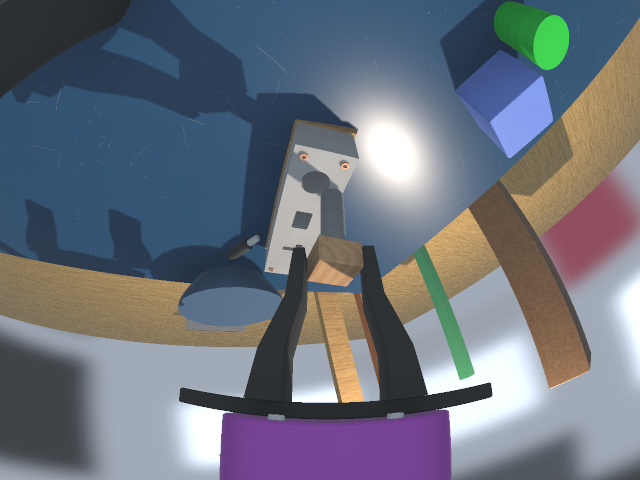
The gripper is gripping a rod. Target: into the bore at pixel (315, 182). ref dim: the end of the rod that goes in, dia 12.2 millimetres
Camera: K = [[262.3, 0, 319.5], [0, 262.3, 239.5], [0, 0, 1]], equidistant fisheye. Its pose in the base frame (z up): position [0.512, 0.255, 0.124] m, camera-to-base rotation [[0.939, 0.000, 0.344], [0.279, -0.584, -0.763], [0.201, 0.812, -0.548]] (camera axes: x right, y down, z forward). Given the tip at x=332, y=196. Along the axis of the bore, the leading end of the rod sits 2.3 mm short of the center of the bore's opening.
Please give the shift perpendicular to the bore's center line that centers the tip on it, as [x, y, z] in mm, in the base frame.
[-10.5, 5.3, -1.9]
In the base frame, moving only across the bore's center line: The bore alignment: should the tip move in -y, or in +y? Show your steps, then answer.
Move right ≈ -8.3 mm, along [0.93, 0.33, 0.17]
Move away from the camera ≈ -8.6 mm, along [0.32, -0.94, 0.06]
y: -8.3 × 0.33 + -8.6 × -0.94 = 5.3 mm
So: +y
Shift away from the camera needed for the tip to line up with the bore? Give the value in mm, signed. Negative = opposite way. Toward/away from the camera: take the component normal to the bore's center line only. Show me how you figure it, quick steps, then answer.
Tip at x=332, y=196, bore at x=315, y=182
Gap along the axis ≈ 2.3 mm
Pushed straight in, it lands at x=331, y=193
Its miss has a component of 11.9 px away from the camera
Scale that way ≈ 1.39 px/mm
Offset = 11.9 / 1.39 = 8.6 mm
So: -8.6
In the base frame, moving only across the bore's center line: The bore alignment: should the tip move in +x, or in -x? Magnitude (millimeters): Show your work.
Move right ≈ -8.3 mm, along [0.93, 0.33, 0.17]
Move away from the camera ≈ -8.6 mm, along [0.32, -0.94, 0.06]
x: -8.3 × 0.93 + -8.6 × 0.32 = -10.5 mm
So: -x, 10.5 mm
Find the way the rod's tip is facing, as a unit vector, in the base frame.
[0.21, 0.02, -0.98]
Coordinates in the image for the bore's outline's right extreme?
x=330, y=181
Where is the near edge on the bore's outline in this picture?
x=314, y=171
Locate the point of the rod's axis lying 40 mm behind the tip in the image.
x=333, y=260
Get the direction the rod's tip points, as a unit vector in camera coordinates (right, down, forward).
[0.01, -0.81, 0.59]
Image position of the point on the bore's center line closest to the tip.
x=315, y=185
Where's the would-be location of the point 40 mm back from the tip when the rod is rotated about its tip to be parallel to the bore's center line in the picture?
x=337, y=259
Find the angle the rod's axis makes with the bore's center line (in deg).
2 degrees
